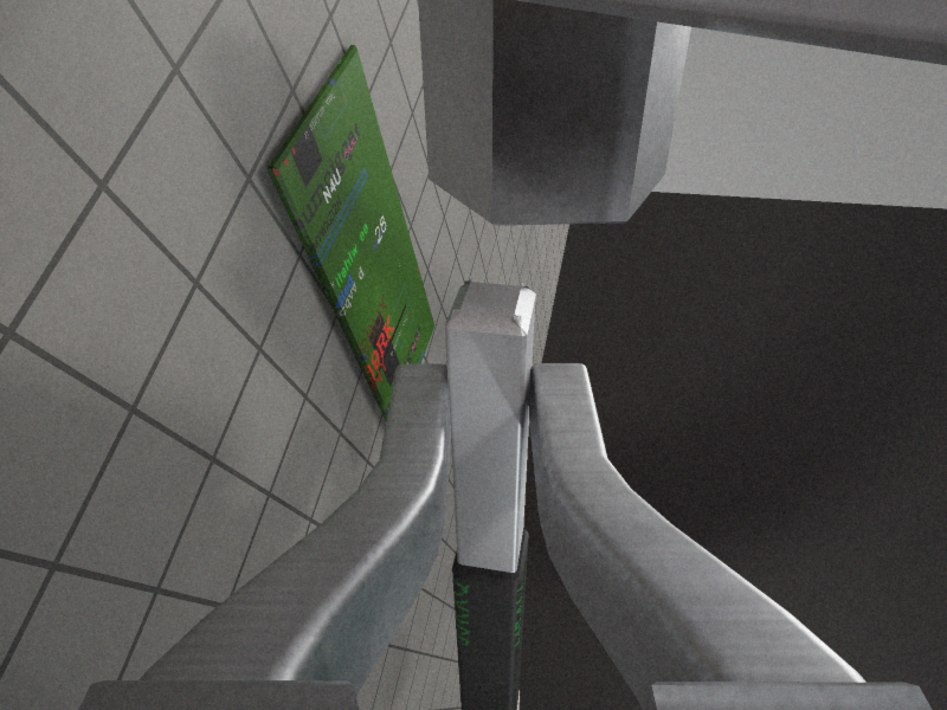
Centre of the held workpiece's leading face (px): (546,180)
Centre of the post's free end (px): (491,297)
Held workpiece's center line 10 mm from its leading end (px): (553,67)
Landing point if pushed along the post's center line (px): (538,318)
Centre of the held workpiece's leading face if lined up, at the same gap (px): (491,164)
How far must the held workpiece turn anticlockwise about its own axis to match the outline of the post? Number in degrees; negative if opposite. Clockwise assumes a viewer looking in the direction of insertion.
-12
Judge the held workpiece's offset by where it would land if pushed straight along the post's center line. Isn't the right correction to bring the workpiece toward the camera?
No
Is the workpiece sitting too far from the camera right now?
No
